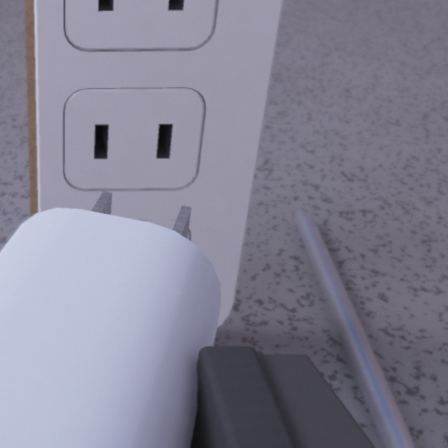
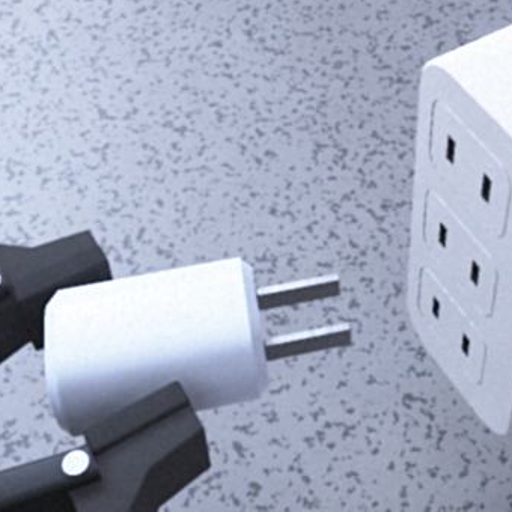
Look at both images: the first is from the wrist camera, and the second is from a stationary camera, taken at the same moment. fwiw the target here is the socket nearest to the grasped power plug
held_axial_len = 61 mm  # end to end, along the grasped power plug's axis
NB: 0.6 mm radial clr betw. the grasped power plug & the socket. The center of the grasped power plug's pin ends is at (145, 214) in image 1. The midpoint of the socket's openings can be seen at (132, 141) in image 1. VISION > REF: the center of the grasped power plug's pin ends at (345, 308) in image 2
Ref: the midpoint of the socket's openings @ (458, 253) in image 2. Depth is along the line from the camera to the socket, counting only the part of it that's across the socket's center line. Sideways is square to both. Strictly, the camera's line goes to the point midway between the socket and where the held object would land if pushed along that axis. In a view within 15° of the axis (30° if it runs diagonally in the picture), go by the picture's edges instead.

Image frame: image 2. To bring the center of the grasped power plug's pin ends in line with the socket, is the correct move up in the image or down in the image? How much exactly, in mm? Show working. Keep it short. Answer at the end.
Leading end at (345, 308), socket at (458, 253)
Gap along the axis ≈ 29.6 mm
Pushed straight in, it lands at (455, 249)
Its miss has a component of 5.6 px up in the image
Scale that way ≈ 4.4 px/mm
Offset = 5.6 / 4.4 = 1.3 mm
So: 1.3 mm down
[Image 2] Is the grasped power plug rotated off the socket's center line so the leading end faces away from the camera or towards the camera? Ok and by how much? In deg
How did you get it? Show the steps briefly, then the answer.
If it were straight, the grasped power plug would be seen about 73° from end-on
It's seen about 85° from end-on
Its rear end leans 85 - 73 = 12° away from the camera, so its leading end points towards the camera
So: 12° towards
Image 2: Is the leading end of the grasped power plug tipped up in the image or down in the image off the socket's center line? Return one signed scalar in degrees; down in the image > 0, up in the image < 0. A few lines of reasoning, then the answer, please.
Leading end at (345, 308)
50 mm back along its center line: (109, 354)
If it were straight, that would be at (128, 425)
The difference has a component of 73.1 px up in the image
At about 4.96 px/mm, that's 73.1 / 4.96 = 14.7 mm
Its rear end leans asin(14.7 / 50) = 17° that way, so its leading end points down in the image
So: 17
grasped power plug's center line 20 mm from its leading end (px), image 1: (111, 287)
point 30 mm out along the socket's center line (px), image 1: (153, 217)
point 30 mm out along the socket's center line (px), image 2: (347, 314)
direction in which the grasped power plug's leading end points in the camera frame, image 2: [0.97, -0.15, 0.20]
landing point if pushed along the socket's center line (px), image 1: (126, 140)
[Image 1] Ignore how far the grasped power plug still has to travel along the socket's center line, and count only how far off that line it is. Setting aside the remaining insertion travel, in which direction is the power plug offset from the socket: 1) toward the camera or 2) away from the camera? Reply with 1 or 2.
1
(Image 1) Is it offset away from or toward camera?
Toward
